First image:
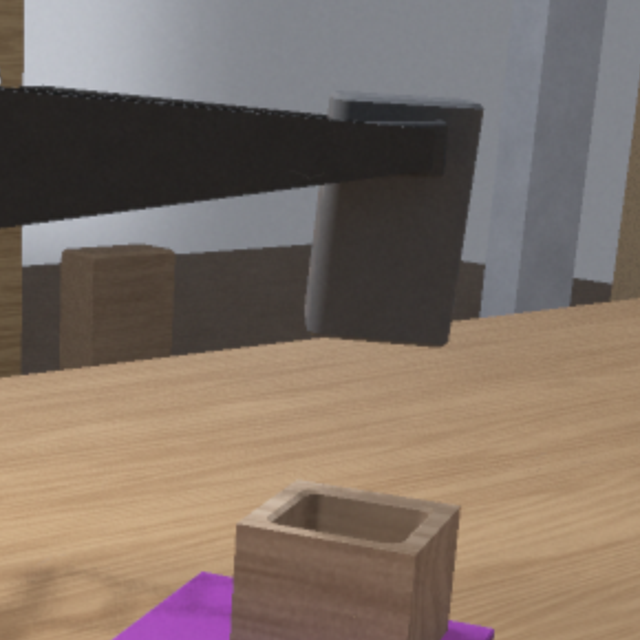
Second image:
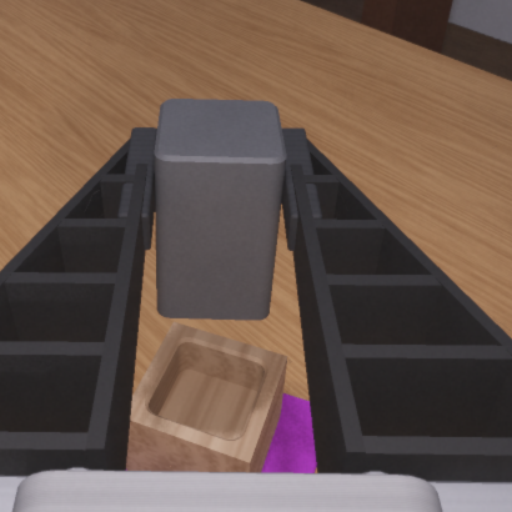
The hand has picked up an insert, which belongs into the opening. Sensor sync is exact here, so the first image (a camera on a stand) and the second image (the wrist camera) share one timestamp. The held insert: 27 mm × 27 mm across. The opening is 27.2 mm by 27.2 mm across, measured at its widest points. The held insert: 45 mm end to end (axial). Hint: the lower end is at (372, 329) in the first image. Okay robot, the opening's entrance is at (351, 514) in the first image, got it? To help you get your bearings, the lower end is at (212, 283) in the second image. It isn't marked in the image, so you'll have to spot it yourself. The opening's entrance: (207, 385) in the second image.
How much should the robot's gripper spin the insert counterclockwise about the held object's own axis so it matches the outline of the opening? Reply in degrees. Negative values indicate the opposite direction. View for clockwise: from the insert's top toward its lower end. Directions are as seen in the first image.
-20
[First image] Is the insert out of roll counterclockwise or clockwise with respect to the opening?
counterclockwise
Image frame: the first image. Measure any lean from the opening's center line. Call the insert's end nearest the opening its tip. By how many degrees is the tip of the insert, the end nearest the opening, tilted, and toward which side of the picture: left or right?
3° to the left
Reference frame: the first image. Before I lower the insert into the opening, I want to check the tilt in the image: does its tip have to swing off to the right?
Yes
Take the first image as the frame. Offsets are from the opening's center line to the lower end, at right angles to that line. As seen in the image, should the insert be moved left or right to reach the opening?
Left
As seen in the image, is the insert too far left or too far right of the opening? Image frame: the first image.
Too far right
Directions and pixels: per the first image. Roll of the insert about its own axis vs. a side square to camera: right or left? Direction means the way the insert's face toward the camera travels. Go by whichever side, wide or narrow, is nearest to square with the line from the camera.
right
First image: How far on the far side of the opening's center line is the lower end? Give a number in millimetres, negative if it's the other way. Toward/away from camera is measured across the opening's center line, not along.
-0.7
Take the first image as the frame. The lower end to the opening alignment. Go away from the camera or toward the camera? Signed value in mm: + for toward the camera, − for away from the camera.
-0.7
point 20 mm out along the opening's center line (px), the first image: (358, 421)
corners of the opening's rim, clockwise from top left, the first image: (266, 521), (310, 488), (432, 507), (397, 543)
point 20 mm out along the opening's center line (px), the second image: (208, 338)
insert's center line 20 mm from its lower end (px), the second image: (215, 219)
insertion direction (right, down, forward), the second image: [0.00, 0.81, 0.59]
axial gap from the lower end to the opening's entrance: 39.3 mm
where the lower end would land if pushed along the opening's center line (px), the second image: (210, 381)
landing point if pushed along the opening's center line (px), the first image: (357, 515)
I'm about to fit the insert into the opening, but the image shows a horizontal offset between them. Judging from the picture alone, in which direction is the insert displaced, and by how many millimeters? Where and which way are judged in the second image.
Right, 0.7 mm.
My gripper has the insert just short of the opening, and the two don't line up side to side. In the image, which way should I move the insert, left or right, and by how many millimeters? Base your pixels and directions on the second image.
Left, 0.7 mm
